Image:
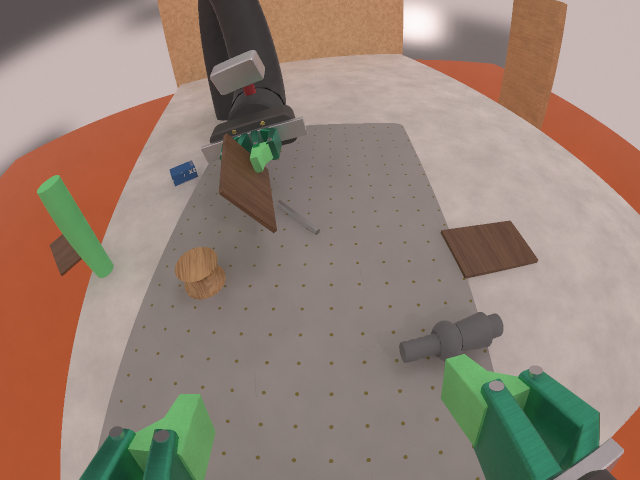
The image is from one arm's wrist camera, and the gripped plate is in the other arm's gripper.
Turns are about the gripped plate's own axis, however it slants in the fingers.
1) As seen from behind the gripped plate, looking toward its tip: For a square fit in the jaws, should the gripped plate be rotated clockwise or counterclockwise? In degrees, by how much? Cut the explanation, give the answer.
23 degrees counterclockwise
